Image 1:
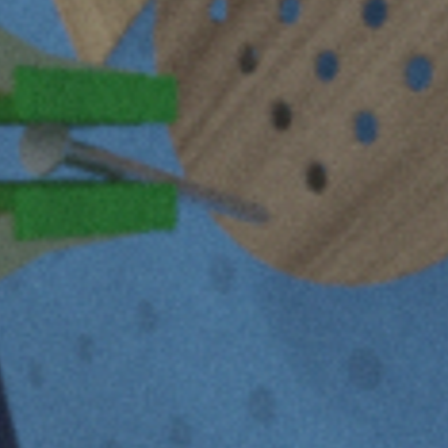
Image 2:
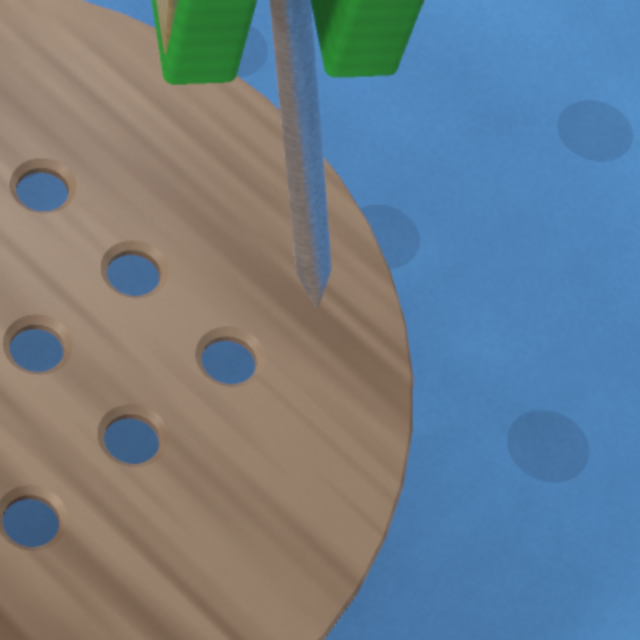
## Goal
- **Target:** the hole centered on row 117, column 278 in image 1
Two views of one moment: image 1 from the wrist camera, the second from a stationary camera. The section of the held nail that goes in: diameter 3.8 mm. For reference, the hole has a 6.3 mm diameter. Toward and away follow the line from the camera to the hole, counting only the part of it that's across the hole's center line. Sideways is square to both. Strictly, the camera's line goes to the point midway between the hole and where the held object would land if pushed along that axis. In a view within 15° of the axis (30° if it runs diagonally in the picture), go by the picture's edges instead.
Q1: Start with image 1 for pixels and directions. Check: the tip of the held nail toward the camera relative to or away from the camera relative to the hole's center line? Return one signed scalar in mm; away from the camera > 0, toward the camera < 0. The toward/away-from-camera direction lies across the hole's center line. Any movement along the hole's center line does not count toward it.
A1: -9

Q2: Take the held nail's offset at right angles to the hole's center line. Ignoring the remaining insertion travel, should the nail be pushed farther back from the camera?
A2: Yes.

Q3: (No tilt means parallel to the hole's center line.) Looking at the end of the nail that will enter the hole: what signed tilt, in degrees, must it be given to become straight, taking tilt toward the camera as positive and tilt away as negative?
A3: 15°

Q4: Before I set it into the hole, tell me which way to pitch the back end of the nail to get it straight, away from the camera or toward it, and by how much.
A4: Away from the camera by 15°

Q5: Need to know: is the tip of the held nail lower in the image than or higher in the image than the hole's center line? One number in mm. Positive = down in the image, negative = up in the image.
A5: 20

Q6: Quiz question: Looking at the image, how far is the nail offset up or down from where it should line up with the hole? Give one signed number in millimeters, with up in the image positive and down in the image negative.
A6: -20 mm

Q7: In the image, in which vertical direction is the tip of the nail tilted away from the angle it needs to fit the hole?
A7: Down

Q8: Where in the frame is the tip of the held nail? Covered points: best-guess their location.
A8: (272, 219)

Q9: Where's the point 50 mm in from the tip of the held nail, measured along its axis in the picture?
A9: (103, 163)

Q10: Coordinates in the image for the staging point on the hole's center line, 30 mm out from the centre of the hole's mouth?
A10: (163, 112)

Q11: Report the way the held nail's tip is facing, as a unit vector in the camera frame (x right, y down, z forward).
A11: [0.62, 0.22, 0.75]

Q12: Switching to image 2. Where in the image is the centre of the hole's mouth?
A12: (133, 435)

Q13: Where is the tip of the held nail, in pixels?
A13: (316, 305)

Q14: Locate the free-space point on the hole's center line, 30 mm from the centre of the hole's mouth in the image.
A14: (171, 292)

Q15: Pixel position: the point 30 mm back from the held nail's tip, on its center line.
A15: (298, 92)

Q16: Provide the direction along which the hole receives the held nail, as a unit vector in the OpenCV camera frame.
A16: [0.00, 0.45, 0.89]

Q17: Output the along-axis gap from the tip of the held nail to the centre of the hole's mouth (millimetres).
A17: 11 mm

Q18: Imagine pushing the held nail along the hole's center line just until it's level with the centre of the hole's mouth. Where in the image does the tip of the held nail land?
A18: (296, 356)

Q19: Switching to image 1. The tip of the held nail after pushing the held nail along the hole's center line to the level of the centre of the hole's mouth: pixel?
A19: (311, 216)
